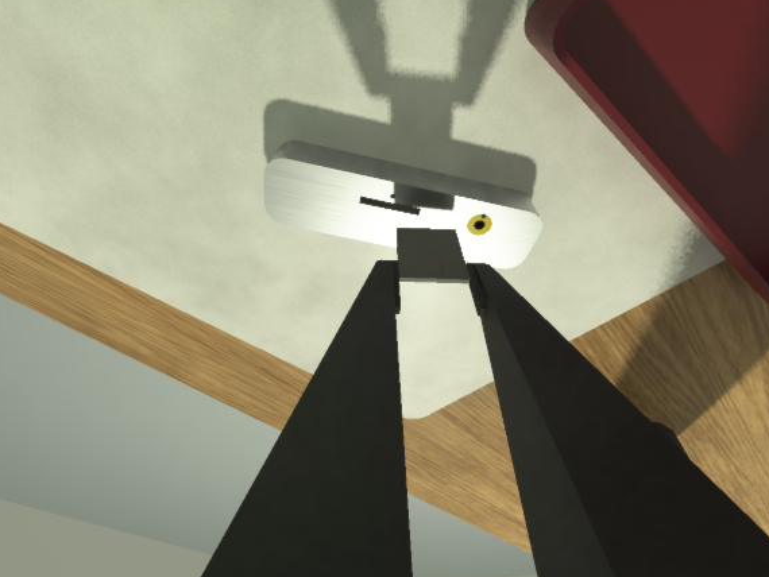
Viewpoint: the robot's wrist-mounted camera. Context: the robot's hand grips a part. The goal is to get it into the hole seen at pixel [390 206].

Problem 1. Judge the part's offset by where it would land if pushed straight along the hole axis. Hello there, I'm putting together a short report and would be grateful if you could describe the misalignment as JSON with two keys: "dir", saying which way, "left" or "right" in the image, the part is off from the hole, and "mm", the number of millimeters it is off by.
{"dir": "right", "mm": 14.3}

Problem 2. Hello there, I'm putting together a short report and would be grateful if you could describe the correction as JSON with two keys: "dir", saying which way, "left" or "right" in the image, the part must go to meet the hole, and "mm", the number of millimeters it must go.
{"dir": "left", "mm": 14.3}

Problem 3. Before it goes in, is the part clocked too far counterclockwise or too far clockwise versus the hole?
counterclockwise

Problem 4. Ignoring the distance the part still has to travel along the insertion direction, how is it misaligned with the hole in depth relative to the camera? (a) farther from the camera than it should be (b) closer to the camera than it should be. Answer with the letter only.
a

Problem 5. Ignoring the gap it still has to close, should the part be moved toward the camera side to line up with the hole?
Yes

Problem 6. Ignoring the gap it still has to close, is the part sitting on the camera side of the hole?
No

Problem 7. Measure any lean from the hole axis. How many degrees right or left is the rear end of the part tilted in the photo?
3° right.

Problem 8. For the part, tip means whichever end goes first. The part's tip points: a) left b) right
a

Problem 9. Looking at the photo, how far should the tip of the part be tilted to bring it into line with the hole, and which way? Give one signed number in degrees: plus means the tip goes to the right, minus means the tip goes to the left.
3°
